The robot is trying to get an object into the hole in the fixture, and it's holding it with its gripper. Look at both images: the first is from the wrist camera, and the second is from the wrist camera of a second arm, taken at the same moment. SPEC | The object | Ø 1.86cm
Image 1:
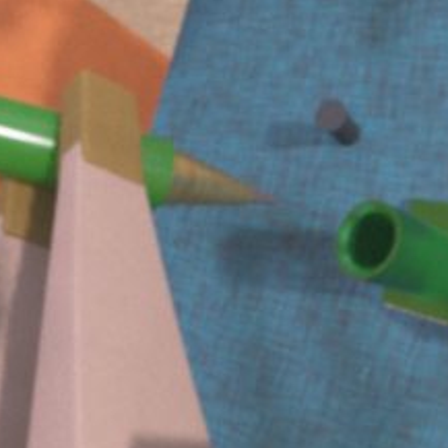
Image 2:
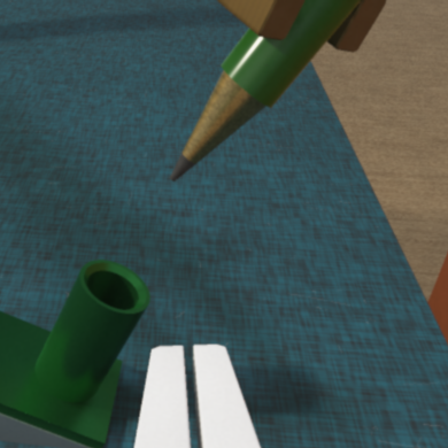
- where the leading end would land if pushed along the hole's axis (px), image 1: (367, 238)
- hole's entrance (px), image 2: (115, 285)
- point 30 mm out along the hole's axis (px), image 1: (310, 215)
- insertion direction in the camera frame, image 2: [-0.41, 0.70, 0.59]
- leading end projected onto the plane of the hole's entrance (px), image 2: (115, 285)
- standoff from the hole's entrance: 45.9 mm
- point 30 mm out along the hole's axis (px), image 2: (150, 219)
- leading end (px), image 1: (274, 200)

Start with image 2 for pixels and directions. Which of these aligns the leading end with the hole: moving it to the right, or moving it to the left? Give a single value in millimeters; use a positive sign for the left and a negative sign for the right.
-0.1

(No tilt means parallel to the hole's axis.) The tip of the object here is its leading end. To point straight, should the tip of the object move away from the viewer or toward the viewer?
away

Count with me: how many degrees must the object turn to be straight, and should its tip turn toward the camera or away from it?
9 degrees, away from the camera.
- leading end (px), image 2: (172, 179)
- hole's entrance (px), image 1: (366, 238)
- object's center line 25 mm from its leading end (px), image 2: (224, 114)

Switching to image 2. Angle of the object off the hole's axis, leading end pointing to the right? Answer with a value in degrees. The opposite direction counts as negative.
-10
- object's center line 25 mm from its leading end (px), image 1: (194, 182)
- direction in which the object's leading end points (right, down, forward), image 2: [-0.59, 0.68, 0.44]
